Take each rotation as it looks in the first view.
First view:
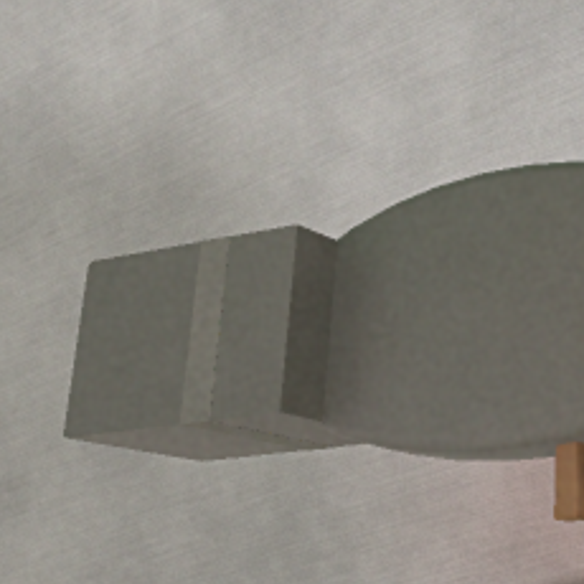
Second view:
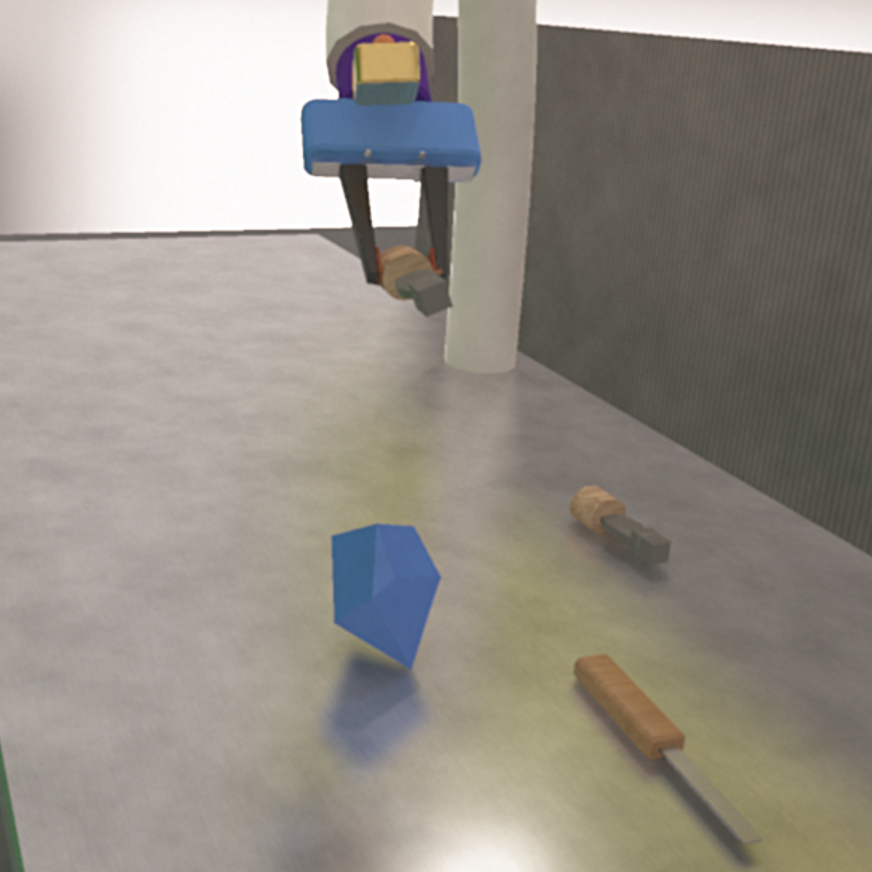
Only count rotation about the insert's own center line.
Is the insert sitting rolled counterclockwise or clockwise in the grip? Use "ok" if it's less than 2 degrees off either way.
clockwise
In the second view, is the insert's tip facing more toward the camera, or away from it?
toward
